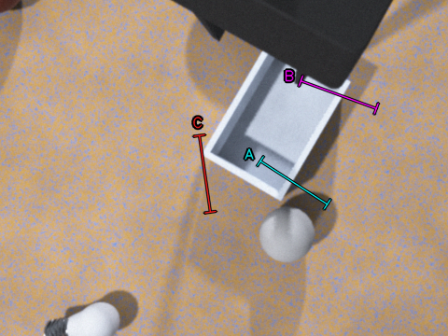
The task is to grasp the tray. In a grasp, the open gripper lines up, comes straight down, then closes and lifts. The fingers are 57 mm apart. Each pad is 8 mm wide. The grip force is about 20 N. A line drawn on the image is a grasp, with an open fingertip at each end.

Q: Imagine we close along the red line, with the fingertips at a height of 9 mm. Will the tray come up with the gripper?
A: No
